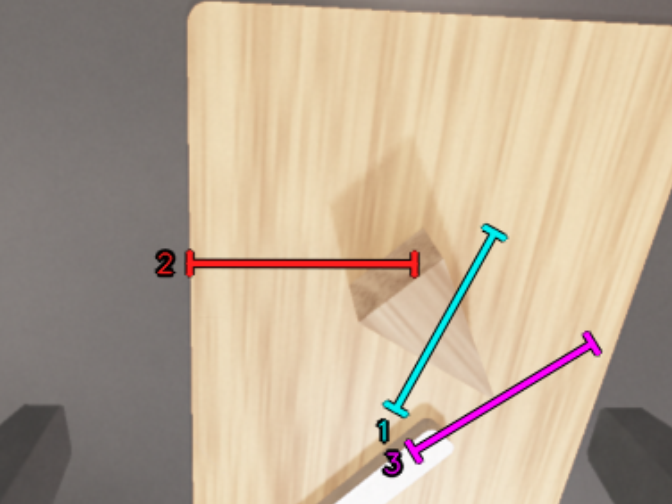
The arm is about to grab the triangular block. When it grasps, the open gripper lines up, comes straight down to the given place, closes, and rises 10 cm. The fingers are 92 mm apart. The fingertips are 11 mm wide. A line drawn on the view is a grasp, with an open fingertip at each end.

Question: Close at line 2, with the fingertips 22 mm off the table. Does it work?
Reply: No.
